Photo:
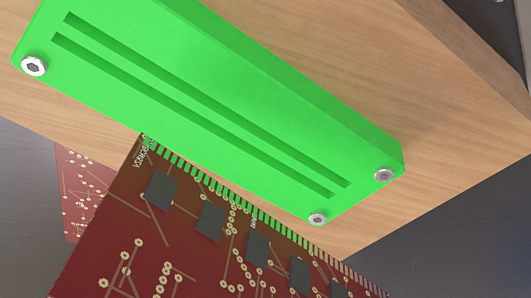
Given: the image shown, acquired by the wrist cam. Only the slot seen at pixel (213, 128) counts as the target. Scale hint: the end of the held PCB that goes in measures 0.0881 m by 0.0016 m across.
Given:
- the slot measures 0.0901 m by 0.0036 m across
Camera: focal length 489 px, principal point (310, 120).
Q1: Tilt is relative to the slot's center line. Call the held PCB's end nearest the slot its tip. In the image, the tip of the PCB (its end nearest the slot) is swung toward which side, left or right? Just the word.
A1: right
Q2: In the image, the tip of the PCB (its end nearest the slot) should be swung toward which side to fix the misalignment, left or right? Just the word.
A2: left
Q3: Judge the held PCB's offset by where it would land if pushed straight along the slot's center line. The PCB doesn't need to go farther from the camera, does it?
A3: No, it doesn't.
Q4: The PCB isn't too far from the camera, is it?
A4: Yes, it is.
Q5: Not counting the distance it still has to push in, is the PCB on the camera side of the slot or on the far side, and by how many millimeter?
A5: On the far side, 16.6 mm.
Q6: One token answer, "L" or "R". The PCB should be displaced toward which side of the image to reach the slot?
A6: L
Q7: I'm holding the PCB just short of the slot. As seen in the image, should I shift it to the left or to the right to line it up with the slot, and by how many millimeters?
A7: To the left, 20.9 mm
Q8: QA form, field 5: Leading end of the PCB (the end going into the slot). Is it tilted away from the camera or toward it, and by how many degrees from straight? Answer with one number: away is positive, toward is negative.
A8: 11.6°
